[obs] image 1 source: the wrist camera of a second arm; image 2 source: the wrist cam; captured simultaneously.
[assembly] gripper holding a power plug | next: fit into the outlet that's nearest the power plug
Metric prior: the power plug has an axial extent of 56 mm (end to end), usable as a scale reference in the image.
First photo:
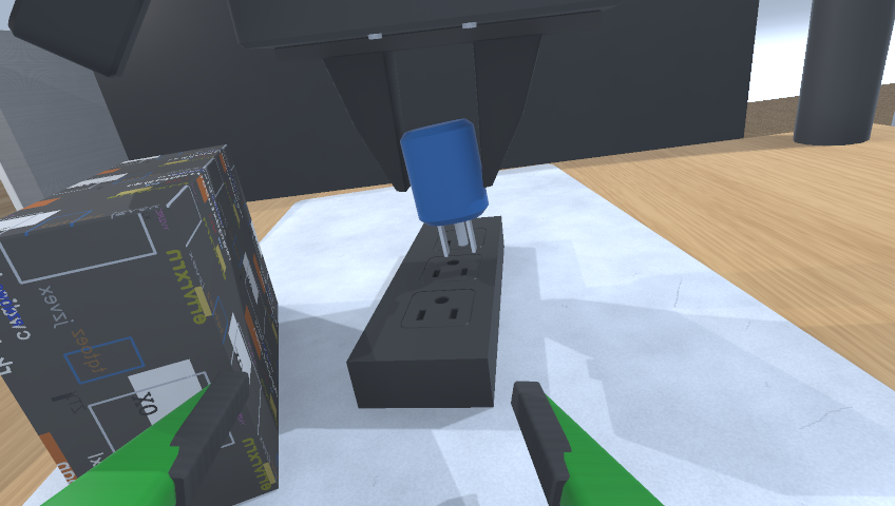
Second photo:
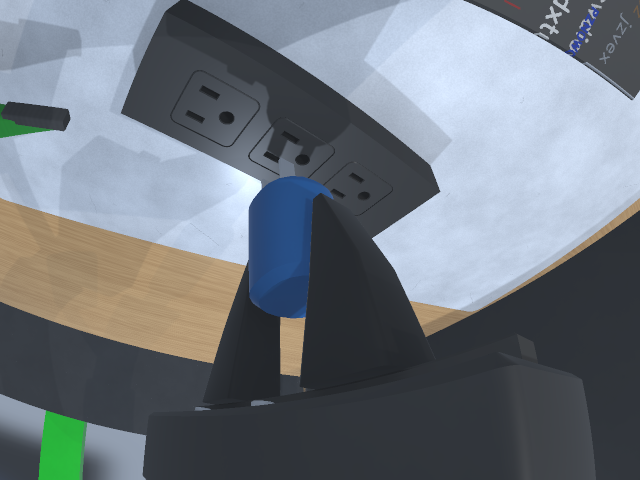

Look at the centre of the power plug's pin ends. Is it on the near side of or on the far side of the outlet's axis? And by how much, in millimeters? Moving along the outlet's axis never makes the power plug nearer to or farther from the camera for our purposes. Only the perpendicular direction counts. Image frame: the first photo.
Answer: Far side, 1 mm

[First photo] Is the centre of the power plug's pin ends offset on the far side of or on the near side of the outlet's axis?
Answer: Far side

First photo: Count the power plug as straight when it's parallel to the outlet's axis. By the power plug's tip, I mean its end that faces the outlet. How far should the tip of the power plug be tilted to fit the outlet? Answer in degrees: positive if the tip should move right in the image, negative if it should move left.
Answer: -5°

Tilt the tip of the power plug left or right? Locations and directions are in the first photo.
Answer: Left

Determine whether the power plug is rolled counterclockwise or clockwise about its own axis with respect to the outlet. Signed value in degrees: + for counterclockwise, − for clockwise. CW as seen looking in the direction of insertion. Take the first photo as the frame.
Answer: 0

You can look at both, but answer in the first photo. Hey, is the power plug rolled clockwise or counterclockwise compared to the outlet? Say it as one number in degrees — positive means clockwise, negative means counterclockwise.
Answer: 0

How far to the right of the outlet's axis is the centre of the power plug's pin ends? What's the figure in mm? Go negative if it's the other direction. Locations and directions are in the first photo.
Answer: +6

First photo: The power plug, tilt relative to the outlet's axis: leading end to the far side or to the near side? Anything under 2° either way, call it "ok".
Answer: Near side

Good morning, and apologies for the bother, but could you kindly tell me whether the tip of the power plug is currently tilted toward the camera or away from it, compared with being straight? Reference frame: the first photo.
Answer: Toward
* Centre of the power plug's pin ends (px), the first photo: [462, 249]
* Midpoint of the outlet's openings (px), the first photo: [451, 267]
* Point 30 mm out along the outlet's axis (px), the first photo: [442, 206]
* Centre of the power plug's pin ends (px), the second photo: [287, 177]
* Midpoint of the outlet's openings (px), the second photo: [291, 153]
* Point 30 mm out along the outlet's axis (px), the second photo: [289, 206]
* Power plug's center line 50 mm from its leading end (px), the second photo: [299, 281]
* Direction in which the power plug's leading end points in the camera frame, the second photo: [-0.14, -0.78, 0.61]
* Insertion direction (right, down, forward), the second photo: [-0.04, -0.80, 0.59]
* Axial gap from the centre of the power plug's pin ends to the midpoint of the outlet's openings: 8 mm
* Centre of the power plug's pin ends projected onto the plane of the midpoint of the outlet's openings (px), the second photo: [288, 164]
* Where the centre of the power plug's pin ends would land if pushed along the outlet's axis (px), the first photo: [464, 264]

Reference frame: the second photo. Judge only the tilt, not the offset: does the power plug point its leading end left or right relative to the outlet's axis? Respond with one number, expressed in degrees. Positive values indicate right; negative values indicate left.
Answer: -6
